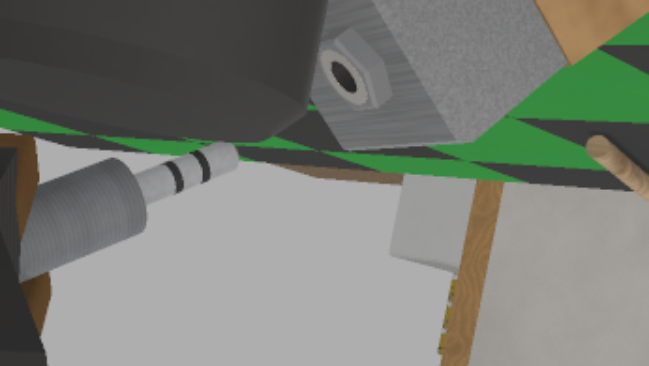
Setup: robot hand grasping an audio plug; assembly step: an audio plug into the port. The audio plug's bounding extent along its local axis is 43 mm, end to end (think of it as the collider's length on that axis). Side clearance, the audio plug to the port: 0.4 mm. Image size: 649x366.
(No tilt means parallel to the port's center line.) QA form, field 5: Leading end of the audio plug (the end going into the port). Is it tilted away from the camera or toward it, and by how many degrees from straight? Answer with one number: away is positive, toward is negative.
12°
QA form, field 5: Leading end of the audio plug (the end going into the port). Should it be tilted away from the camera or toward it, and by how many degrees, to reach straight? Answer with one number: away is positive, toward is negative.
-12°
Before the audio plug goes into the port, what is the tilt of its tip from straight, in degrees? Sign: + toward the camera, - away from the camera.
-12°
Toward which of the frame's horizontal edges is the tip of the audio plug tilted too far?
Toward the bottom edge
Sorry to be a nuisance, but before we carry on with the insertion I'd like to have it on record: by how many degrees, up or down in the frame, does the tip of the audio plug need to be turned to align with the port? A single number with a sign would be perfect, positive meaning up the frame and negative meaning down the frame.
+14°
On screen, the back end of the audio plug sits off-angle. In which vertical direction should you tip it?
Down
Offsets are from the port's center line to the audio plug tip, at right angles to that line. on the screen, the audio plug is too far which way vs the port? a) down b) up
b
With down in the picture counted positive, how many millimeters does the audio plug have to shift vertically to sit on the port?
1 mm
